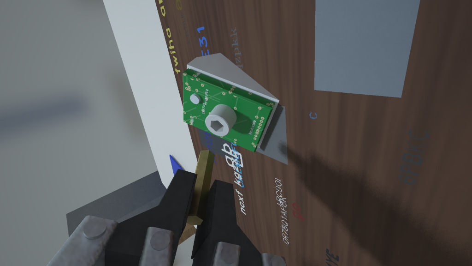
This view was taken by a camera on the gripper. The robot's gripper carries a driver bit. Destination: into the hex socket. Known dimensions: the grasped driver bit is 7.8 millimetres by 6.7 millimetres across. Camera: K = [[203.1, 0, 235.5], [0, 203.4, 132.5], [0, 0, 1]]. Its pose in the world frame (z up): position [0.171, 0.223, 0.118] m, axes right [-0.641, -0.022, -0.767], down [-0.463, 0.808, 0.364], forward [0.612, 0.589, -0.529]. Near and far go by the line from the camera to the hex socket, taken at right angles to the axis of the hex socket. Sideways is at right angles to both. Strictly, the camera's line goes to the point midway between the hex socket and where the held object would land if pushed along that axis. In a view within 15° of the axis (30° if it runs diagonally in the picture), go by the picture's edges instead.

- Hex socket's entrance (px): (216, 126)
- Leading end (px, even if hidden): (207, 154)
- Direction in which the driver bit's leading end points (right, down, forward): [0.03, -0.60, 0.80]
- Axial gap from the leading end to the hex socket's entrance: 17.4 mm
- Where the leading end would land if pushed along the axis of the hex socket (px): (222, 131)
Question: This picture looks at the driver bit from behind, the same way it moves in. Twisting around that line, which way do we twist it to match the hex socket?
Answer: Counterclockwise.
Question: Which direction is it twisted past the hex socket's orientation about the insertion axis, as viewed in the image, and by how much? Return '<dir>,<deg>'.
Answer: clockwise,9.6
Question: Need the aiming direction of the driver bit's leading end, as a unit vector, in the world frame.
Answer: [0.75, -0.02, -0.66]
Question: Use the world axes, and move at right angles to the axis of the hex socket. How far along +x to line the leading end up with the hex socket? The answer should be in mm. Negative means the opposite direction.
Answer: 2.3
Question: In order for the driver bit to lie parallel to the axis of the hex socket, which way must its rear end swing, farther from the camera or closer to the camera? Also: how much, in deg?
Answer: Farther, 15.1 degrees
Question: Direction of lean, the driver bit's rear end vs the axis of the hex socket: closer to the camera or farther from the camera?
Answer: Closer
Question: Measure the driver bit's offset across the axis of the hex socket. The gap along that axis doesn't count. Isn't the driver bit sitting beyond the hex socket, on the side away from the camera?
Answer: Yes
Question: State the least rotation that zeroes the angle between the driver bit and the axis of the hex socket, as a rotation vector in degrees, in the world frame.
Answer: [-4, 20, -5]
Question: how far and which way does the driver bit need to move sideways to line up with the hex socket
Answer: 4.0 mm left
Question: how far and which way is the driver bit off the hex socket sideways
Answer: 4.0 mm right
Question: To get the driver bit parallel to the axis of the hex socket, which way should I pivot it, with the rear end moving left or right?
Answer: Left
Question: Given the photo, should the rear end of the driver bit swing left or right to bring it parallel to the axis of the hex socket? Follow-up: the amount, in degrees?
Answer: Left, 14.8 degrees
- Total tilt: 21.0 degrees
